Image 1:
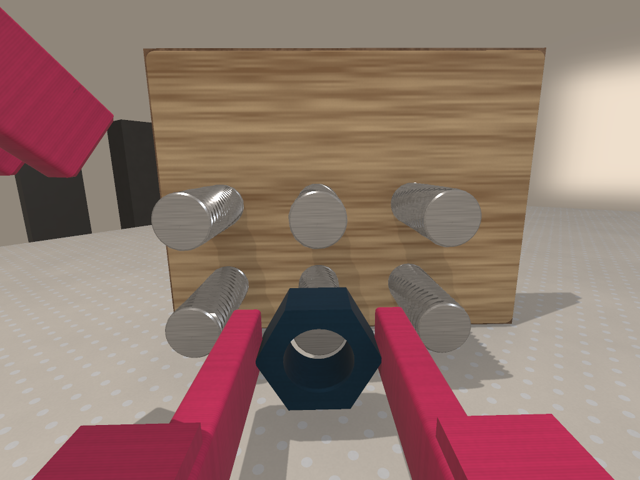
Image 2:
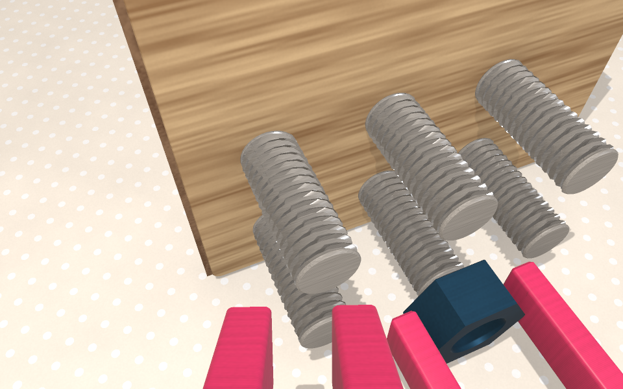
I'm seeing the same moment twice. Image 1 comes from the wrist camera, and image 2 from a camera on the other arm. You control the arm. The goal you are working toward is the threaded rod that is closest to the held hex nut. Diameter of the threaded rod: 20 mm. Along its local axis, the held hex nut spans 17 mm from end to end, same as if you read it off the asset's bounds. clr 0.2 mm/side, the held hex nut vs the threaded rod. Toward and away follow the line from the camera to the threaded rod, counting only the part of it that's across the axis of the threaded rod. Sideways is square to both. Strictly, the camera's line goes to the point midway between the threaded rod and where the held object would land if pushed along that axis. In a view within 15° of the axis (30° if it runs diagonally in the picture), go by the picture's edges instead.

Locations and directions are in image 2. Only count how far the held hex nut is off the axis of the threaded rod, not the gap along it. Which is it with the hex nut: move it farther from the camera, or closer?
Move it farther from the camera, 1.9 mm.
